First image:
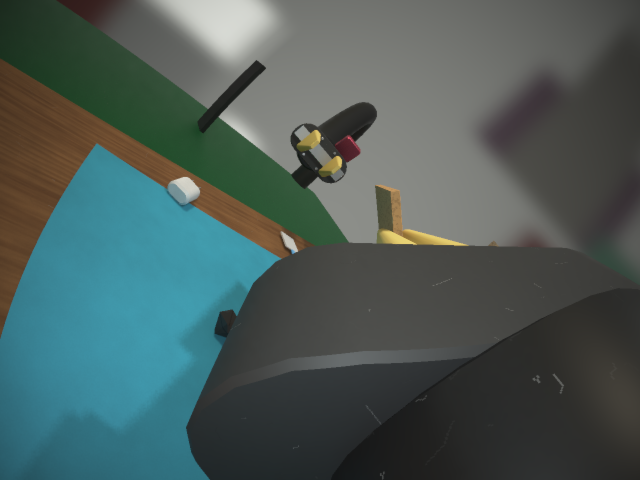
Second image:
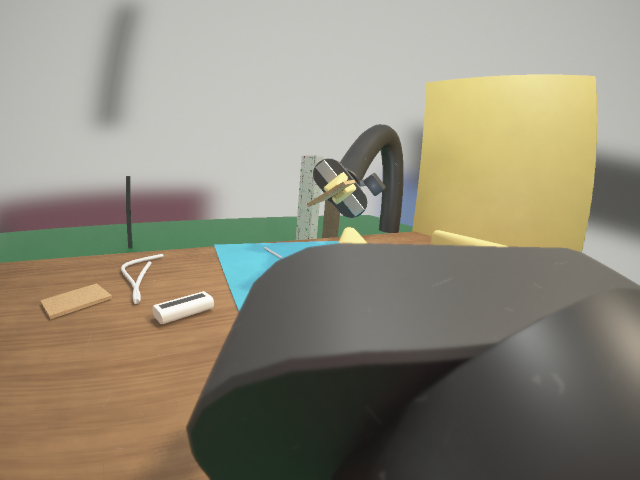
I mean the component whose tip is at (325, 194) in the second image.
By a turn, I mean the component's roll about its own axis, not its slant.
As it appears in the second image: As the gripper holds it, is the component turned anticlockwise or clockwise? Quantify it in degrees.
8° clockwise

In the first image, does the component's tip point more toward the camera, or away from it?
away
